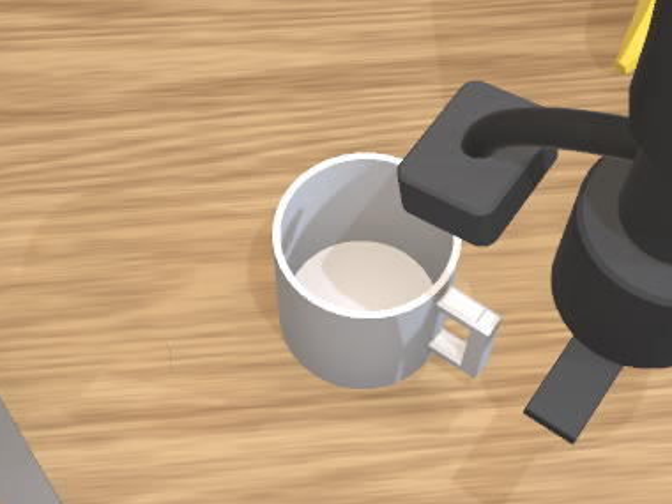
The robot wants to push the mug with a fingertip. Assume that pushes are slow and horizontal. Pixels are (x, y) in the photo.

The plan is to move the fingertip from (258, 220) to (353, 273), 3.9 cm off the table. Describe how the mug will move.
It slides along with almost no turn.
